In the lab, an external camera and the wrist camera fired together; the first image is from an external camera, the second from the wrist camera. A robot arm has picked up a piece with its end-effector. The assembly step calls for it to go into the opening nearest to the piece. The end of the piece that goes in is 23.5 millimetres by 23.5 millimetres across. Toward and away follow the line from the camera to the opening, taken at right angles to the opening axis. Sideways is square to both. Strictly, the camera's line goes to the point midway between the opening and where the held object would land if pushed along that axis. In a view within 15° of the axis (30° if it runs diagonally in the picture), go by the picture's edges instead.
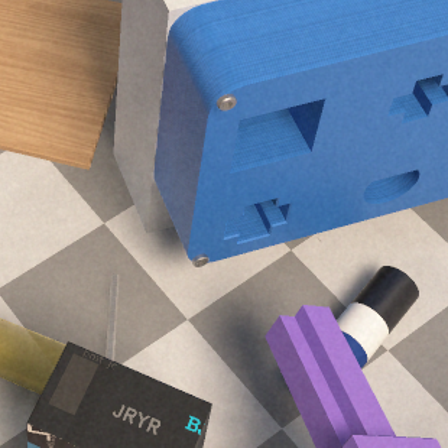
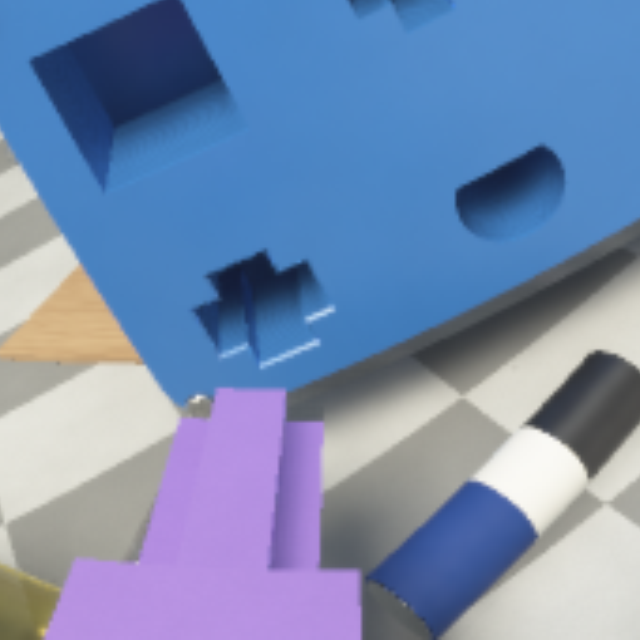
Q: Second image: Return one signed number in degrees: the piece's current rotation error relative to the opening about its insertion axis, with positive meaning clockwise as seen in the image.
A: 25
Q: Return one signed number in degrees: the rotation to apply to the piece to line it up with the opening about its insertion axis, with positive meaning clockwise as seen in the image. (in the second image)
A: -25
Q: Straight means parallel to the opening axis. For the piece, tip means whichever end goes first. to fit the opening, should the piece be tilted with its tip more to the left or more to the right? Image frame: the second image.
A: left
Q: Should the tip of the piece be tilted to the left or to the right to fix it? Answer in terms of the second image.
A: The tip should be tilted to the left.
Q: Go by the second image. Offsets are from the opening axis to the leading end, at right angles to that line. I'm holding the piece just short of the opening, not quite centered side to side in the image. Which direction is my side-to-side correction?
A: Rightward.
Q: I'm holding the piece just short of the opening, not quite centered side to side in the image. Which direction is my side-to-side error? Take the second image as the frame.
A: Leftward.
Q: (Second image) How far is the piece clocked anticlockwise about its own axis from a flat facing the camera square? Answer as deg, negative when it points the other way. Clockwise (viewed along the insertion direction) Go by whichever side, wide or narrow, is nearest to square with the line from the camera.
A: 7
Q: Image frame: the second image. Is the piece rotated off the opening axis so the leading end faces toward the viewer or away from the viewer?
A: away
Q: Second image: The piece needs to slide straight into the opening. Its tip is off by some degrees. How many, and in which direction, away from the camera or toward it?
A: 8 degrees, away from the camera.
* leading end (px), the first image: [300, 328]
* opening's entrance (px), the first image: [257, 221]
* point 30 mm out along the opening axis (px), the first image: [291, 289]
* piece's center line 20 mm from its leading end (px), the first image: [322, 374]
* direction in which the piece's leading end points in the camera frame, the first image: [-0.21, -0.61, 0.77]
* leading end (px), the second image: [251, 447]
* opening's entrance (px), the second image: [262, 310]
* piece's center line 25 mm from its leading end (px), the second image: [238, 530]
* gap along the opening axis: 46.3 mm
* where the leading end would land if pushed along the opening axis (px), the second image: [237, 309]
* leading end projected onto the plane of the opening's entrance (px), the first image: [247, 220]
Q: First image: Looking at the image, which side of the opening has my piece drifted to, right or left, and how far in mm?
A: Left, 3.2 mm
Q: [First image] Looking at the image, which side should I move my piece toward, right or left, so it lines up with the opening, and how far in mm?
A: Right, 3.2 mm
